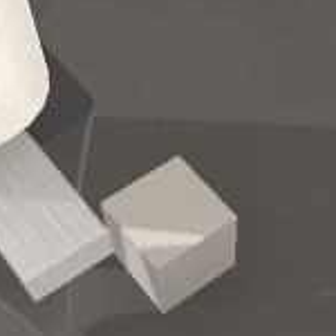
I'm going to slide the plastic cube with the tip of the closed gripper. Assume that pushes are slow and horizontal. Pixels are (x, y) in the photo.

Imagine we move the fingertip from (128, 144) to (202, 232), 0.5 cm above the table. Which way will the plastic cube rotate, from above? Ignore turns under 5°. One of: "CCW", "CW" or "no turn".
CW
